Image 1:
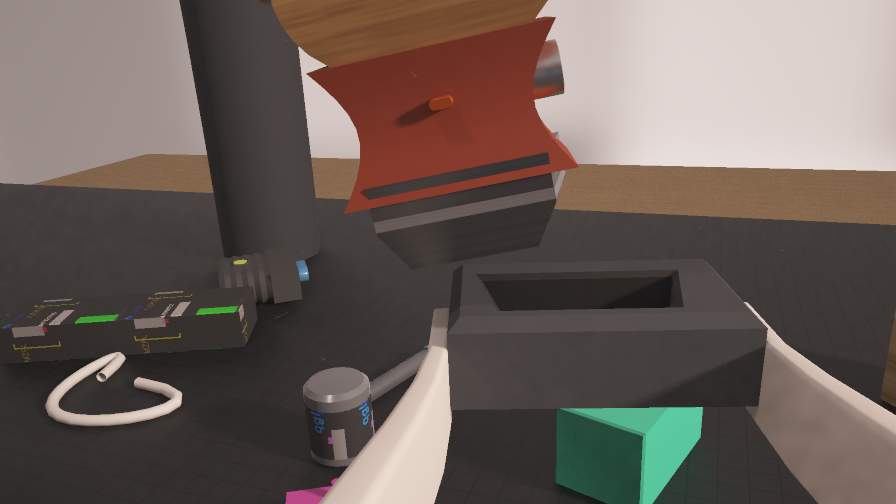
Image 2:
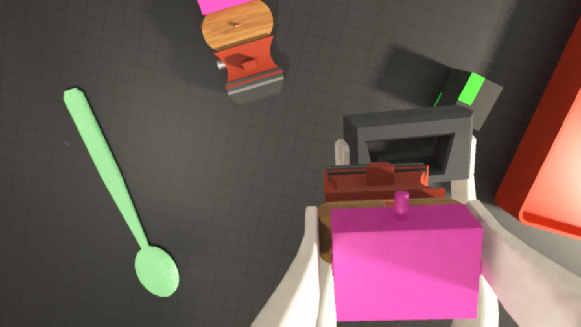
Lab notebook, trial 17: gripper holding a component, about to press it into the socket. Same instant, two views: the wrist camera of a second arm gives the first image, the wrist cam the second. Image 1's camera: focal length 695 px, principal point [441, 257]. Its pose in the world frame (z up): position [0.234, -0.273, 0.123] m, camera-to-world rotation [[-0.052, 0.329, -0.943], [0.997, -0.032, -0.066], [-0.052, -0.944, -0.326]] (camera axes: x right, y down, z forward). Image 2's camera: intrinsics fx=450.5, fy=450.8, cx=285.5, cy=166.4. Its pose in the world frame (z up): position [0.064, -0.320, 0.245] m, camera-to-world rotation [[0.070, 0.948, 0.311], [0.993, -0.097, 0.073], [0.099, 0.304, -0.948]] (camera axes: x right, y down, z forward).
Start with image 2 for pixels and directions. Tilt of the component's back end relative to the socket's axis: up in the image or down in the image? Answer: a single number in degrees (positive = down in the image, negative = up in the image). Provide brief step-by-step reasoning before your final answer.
Tip at [371, 177]
50 mm back along its center line: [393, 239]
If it were straight, that would be at [423, 236]
The difference has a component of 2.7 px down in the image
At about 3.29 px/mm, that's 2.7 / 3.29 = 0.8 mm
Its back end leans asin(0.8 / 50) = 1° that way, so its tip points up in the image
=> 1
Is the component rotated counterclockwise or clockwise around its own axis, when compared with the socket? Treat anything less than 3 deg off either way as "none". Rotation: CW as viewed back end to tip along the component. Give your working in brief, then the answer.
Across its tip, its midline runs from [339, 178] to [404, 175]
Matched to the socket, that would run from [339, 178] to [404, 175]
So it's rolled about 0°
=> none
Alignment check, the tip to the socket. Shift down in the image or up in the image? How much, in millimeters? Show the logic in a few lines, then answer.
Tip at [371, 177], socket at [409, 157]
Gap along the axis ≈ 9.3 mm
Pushed straight in, it lands at [365, 169]
Its miss has a component of 10.6 px down in the image
Scale that way ≈ 2.39 px/mm
Offset = 10.6 / 2.39 = 4.4 mm
=> Up, 4.4 mm
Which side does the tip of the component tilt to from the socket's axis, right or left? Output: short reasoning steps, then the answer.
Tip at [371, 177]
50 mm back along its center line: [393, 239]
If it were straight, that would be at [423, 236]
The difference has a component of 29.4 px left
At about 3.51 px/mm, that's 29.4 / 3.51 = 8.4 mm
Its back end leans asin(8.4 / 50) = 10° that way, so its tip points right
=> Right
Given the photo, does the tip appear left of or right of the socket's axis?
Left
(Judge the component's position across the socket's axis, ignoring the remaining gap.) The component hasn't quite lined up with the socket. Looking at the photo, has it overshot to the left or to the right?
It has overshot to the left.
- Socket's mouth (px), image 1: [582, 289]
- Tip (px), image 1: [475, 247]
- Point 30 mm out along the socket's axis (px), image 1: [586, 115]
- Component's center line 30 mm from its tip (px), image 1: [436, 66]
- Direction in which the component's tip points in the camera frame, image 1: [0.21, 0.92, 0.32]
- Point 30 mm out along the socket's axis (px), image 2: [442, 182]
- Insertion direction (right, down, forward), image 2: [-0.11, -0.30, 0.95]
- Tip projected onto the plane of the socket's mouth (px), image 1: [476, 298]
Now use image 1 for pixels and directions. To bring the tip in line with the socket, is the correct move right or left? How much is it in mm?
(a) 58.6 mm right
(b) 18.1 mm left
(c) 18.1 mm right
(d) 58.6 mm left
c
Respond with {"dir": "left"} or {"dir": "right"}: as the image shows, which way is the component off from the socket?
{"dir": "left"}
